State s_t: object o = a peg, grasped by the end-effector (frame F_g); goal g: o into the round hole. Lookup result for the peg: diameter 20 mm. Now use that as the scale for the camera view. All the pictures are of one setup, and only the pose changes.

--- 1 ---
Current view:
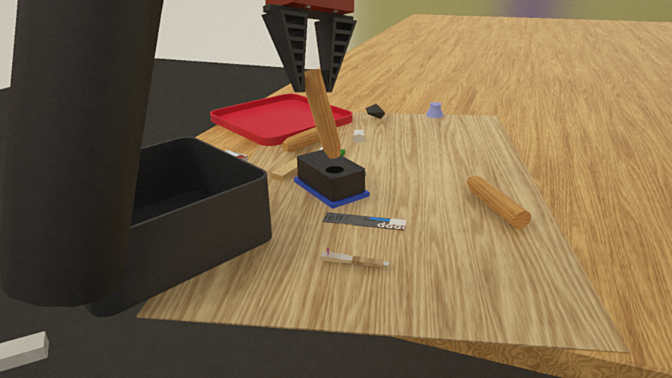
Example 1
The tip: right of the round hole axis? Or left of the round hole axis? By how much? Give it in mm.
right, 0.1 mm
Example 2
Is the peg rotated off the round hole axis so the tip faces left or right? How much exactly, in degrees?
right, 14 deg
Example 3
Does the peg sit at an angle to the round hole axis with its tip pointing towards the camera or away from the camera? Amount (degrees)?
away, 6 deg

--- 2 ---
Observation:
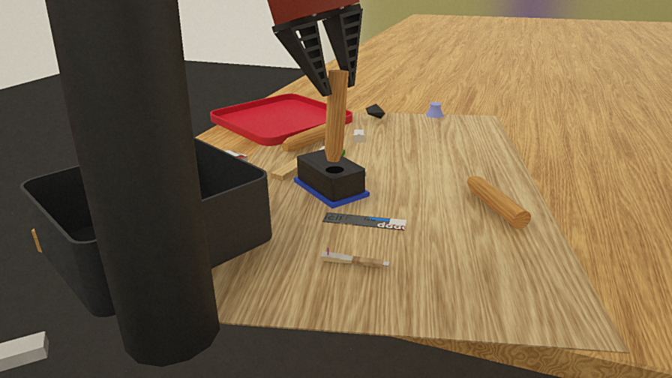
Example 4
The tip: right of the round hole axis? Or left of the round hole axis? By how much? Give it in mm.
left, 1.5 mm
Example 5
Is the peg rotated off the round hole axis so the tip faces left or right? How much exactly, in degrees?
left, 4 deg
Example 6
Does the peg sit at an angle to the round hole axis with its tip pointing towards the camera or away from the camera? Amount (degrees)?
towards, 5 deg

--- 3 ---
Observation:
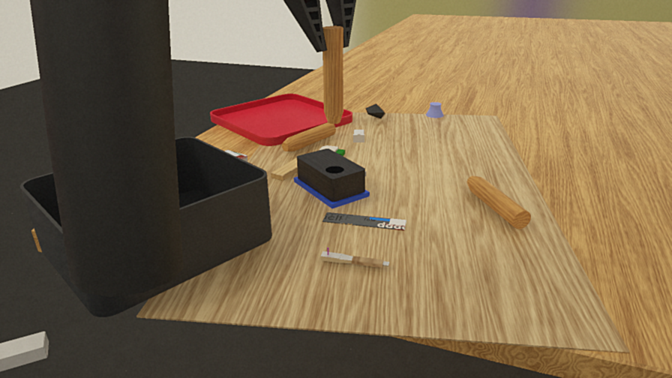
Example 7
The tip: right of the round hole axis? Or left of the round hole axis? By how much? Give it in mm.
0.0 mm
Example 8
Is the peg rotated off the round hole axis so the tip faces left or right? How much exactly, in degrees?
0 deg
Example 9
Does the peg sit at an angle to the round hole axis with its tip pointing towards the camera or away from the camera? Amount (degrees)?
0 deg

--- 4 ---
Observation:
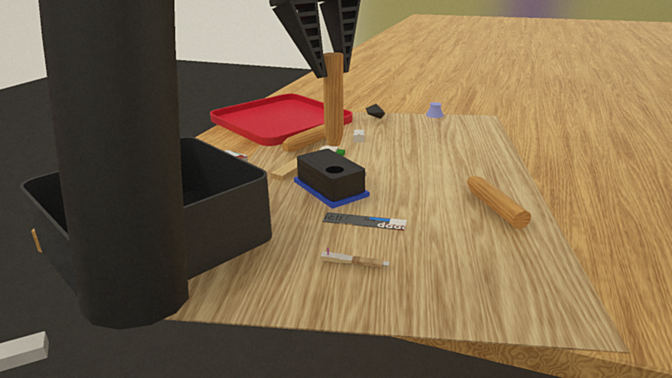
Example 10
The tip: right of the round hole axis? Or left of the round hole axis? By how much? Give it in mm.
left, 0.1 mm
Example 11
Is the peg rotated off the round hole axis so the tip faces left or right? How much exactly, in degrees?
0 deg
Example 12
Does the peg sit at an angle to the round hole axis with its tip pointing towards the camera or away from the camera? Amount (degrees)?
0 deg

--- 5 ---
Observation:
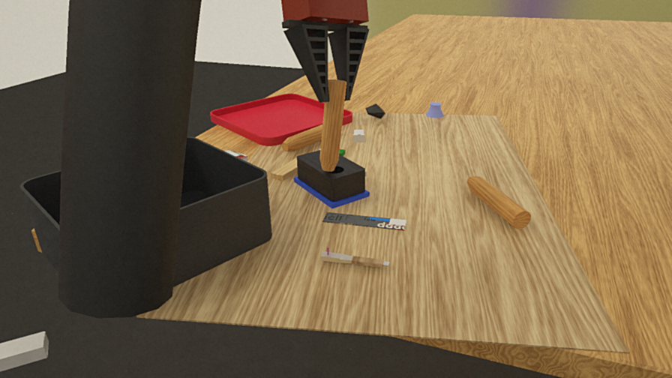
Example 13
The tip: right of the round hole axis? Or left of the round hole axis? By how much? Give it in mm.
left, 7.1 mm
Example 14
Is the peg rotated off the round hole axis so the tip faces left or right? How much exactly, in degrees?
left, 6 deg
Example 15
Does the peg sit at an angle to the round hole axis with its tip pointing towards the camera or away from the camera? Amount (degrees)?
towards, 6 deg

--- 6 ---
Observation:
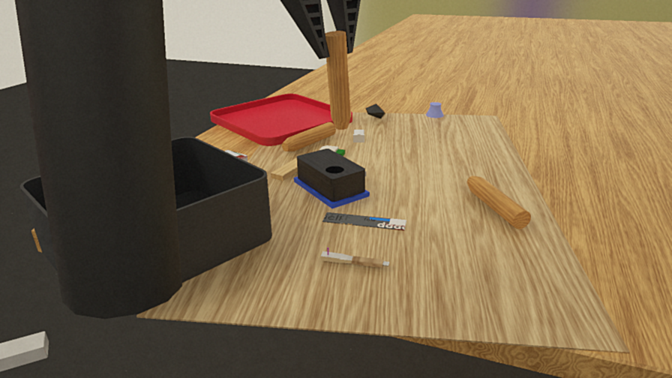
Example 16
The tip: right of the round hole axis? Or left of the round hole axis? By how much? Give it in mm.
right, 8.1 mm
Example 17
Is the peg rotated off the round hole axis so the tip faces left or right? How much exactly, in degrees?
right, 4 deg
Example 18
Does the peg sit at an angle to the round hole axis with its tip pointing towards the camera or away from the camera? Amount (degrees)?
away, 5 deg

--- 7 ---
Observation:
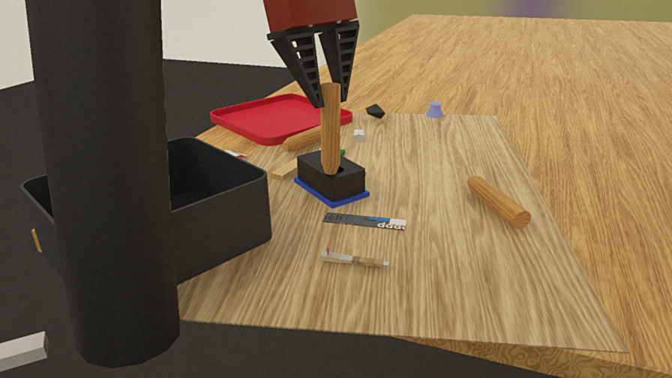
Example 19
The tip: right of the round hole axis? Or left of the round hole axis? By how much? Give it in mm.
left, 4.4 mm
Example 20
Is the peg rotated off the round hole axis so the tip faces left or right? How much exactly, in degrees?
left, 1 deg
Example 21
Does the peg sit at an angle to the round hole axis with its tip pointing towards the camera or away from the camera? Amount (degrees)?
towards, 2 deg

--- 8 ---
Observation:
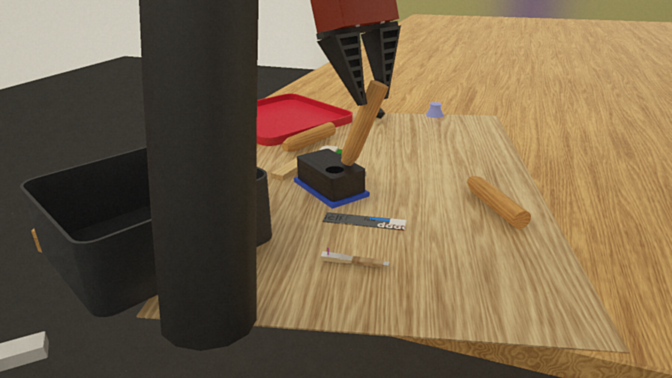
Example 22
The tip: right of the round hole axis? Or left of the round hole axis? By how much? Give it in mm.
right, 13.0 mm
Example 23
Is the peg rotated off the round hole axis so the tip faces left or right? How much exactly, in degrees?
left, 21 deg
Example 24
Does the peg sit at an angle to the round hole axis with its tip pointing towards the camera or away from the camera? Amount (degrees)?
towards, 1 deg
